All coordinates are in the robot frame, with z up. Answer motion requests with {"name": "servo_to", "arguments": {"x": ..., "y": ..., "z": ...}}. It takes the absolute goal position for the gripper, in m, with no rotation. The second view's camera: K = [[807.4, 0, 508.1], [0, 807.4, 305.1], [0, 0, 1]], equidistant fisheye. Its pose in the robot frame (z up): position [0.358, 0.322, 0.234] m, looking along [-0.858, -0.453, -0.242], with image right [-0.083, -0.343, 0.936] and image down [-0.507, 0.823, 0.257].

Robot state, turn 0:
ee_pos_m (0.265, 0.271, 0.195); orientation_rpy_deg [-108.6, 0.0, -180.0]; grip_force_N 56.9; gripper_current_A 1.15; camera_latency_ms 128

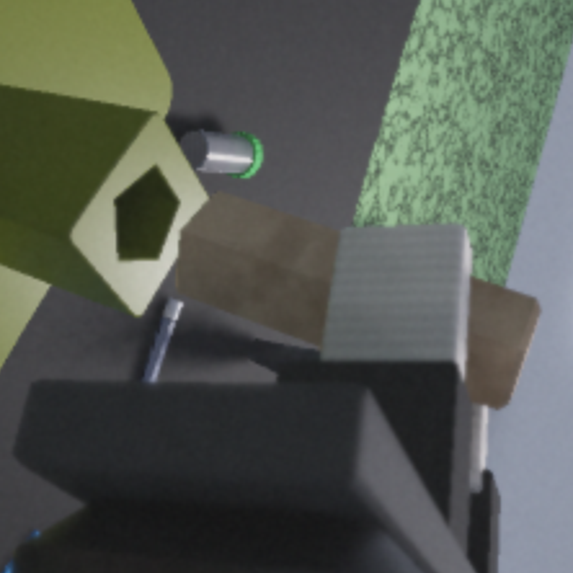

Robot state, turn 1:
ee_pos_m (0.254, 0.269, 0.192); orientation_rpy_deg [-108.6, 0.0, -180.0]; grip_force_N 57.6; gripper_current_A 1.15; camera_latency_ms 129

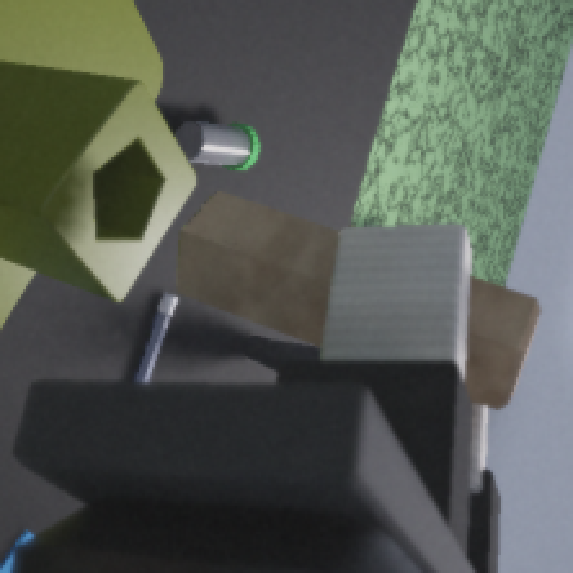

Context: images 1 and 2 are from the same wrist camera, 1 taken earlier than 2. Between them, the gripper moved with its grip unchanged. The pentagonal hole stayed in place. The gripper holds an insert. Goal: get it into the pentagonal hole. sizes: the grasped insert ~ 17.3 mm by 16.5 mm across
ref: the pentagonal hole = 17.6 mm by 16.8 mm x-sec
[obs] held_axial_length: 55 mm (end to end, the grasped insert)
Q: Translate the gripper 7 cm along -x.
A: {"name": "servo_to", "arguments": {"x": 0.184, "y": 0.269, "z": 0.192}}

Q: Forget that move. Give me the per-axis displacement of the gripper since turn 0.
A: (-0.011, -0.002, -0.003)
